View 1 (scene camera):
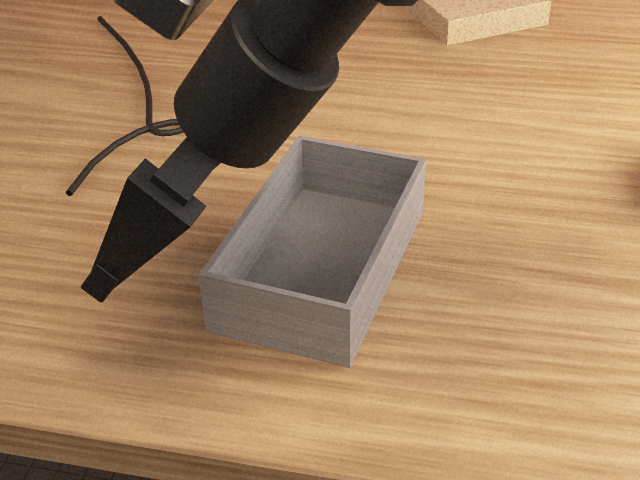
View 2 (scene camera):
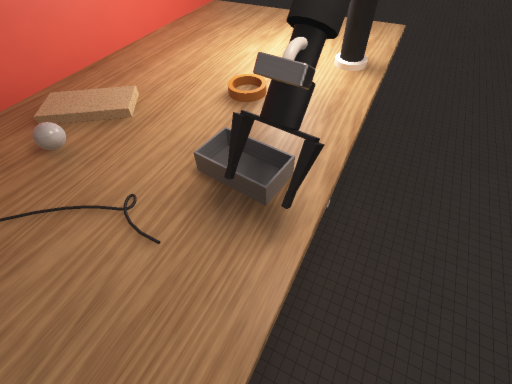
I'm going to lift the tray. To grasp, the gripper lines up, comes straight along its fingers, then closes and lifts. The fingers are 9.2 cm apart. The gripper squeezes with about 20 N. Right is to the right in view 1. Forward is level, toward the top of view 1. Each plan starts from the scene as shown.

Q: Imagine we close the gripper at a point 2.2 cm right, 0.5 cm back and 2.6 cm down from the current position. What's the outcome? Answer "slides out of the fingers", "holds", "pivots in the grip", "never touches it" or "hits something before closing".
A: hits something before closing

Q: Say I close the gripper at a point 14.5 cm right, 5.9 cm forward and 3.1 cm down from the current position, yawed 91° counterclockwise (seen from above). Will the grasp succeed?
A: Yes.

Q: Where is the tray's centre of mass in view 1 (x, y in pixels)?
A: (321, 248)

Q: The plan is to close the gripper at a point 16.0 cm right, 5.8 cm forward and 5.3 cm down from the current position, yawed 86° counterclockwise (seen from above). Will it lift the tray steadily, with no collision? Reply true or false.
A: true

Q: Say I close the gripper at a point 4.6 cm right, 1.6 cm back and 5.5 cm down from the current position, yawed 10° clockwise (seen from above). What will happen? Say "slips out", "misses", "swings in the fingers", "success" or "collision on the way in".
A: success

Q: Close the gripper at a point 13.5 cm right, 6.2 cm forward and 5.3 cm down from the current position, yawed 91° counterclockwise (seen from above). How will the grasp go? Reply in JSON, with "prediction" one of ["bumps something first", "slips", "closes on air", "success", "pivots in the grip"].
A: {"prediction": "success"}

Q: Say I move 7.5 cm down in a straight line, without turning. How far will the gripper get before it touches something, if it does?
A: About 5.2 cm

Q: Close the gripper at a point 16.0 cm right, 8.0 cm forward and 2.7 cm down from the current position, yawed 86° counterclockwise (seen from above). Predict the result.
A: It's held firmly, and lifts cleanly.

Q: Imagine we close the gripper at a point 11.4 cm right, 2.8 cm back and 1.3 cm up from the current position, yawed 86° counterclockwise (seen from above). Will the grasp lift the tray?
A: No

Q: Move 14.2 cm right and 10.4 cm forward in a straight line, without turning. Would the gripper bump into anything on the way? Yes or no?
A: No

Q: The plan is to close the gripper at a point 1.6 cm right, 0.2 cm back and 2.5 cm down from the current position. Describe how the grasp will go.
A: The fingers miss it, and close on air.

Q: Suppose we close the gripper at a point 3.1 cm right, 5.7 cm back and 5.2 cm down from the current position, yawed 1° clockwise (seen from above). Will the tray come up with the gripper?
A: No.
